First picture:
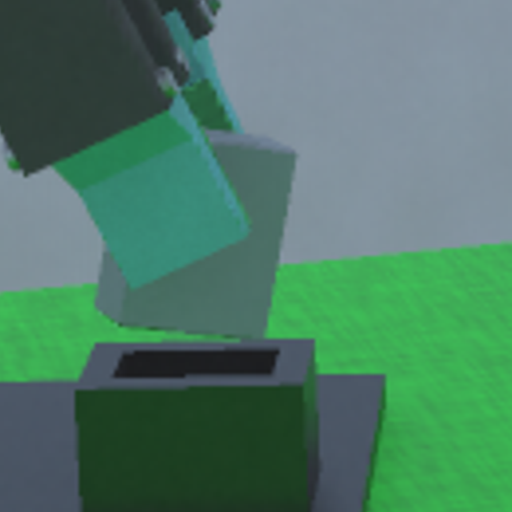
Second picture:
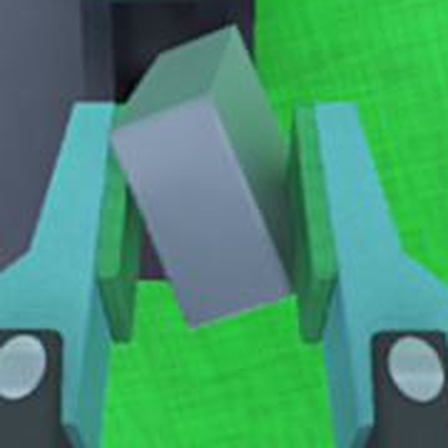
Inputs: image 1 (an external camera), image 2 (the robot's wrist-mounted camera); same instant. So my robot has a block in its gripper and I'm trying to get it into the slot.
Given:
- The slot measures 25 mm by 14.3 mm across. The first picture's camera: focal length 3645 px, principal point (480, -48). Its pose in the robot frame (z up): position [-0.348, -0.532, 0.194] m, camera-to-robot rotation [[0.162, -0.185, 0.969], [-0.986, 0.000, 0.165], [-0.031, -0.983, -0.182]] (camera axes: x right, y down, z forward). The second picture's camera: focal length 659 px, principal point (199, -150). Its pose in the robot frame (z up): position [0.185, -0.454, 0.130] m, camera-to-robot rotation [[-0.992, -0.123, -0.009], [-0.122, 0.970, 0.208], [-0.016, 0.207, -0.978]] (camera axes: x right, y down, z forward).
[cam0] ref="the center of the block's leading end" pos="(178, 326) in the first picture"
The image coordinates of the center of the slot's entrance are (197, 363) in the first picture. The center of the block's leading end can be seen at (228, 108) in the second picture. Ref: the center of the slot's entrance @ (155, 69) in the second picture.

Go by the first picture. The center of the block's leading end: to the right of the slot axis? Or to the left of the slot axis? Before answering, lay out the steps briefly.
Leading end at (178, 326), slot at (197, 363)
Gap along the axis ≈ 9.6 mm
Pushed straight in, it lands at (181, 386)
Its miss has a component of 16.6 px to the left
Scale that way ≈ 6.47 px/mm
Offset = 16.6 / 6.47 = 2.6 mm
=> Left
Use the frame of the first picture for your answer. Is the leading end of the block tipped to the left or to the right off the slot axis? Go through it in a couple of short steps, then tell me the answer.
Leading end at (178, 326)
20 mm back along its center line: (200, 198)
If it were straight, that would be at (172, 199)
The difference has a component of 28.3 px to the right
At about 6.59 px/mm, that's 28.3 / 6.59 = 4.3 mm
Its tail end leans asin(4.3 / 20) = 12° that way, so its leading end points to the left
=> Left
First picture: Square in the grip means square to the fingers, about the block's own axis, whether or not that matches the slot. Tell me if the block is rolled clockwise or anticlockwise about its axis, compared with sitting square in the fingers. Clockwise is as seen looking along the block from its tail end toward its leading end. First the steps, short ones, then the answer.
Across its leading end, its midline runs from (109, 319) to (246, 333)
Square in the fingers, that would run from (106, 313) to (250, 339)
So it's rolled about 23° anticlockwise
=> Anticlockwise
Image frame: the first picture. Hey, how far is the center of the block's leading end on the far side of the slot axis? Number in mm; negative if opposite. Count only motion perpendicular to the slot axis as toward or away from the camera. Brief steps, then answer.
The first picture: leading end at (178, 326), slot at (197, 363)
The second picture: leading end at (228, 108), slot at (155, 69)
Let g be the gap along the axis, d the offset away from the first picture's camera, and s the offset to the right in the first picture
s ≈ -2.6 mm
In the first picture it looks 5.8 mm out along the axis: 0.96 g + 0.29 d = 5.8
In the second picture it looks 12.1 mm across the axis (right is positive): -0.96 d - 0.28 s = 12.1
Solving: g = 9.6 mm, d = -11.8 mm
=> -11.8
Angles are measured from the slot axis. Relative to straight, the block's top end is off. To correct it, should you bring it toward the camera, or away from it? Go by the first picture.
toward
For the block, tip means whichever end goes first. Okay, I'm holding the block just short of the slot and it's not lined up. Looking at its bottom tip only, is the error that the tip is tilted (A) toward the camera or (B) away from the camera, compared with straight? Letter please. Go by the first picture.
A
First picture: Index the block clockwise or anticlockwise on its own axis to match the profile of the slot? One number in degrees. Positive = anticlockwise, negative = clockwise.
-24
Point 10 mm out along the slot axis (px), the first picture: (194, 301)
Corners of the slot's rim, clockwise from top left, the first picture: (123, 351), (280, 348), (272, 375), (111, 378)
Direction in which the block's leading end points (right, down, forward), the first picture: [-0.17, 0.98, 0.05]
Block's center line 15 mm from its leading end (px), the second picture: (215, 153)
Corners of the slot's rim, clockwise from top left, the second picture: (110, 1), (196, 1), (198, 135), (116, 135)
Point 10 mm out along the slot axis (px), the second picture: (150, 104)
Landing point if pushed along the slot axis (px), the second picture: (226, 75)
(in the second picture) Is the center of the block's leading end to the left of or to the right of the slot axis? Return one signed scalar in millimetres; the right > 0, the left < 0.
+12.1
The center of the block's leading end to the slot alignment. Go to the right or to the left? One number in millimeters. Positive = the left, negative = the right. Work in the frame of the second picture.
+12.1
